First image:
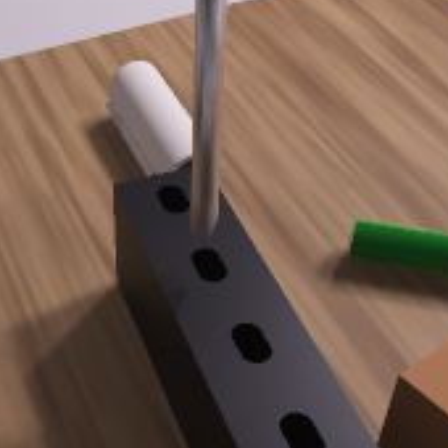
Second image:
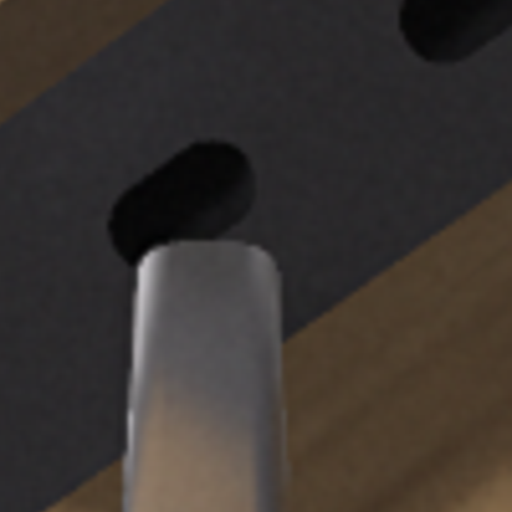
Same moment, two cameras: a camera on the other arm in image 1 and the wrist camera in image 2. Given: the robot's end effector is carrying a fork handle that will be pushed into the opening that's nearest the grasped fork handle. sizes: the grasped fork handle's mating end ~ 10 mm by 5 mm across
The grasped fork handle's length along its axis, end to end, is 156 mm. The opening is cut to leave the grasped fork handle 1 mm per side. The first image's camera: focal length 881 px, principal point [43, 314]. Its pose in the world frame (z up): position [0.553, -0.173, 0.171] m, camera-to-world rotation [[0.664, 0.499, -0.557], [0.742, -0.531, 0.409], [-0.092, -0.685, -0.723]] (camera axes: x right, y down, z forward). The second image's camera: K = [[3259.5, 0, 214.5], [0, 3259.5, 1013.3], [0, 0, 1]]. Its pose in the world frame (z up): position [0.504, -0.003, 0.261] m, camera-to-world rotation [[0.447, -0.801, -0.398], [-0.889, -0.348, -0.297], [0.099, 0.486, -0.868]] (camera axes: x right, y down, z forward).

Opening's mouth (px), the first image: [208, 264]
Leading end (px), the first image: [203, 236]
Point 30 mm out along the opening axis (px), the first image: [215, 163]
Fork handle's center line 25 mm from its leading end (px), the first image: [207, 140]
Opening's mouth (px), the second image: [182, 206]
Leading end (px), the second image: [208, 261]
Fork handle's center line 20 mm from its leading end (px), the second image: [207, 358]
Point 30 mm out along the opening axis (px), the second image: [223, 330]
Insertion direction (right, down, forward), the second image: [-0.10, -0.49, 0.87]
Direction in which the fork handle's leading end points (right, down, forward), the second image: [0.00, -0.52, 0.85]
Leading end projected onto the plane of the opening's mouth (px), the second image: [195, 224]
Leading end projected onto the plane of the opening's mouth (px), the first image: [202, 266]
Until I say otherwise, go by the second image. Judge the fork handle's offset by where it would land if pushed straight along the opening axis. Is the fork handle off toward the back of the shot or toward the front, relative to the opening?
Toward the back
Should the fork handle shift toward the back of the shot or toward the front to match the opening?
Toward the front
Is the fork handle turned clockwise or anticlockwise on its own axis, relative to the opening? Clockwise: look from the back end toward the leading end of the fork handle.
Clockwise
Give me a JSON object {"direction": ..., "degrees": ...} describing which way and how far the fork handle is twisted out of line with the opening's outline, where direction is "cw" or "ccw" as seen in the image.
{"direction": "cw", "degrees": 35}
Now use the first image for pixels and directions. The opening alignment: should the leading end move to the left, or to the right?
Right
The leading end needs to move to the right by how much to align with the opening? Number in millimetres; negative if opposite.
1.5
